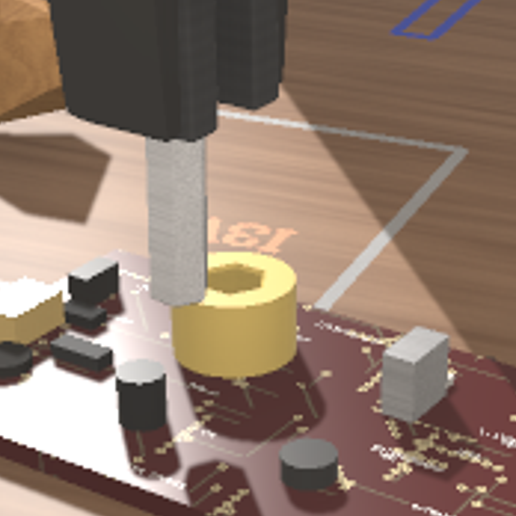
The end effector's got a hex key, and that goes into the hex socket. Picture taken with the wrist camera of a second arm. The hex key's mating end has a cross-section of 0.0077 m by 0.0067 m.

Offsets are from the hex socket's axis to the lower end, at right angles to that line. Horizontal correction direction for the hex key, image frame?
right

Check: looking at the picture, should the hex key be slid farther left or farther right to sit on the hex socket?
Farther right

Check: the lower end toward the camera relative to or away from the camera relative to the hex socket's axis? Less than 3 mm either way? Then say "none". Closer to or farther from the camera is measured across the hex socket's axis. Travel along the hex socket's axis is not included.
Toward

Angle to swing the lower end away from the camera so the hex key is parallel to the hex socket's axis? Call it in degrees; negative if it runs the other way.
-1

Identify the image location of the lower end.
[179, 295]

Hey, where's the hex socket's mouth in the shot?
[232, 278]

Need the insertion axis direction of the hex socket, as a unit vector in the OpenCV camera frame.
[-0.02, 0.83, 0.55]

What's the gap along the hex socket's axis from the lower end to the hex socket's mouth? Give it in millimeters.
2.8 mm

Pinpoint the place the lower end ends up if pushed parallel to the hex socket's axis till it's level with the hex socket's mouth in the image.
[180, 315]

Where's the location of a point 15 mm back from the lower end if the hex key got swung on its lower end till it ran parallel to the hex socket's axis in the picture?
[173, 181]

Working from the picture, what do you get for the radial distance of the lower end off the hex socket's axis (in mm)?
12.3 mm
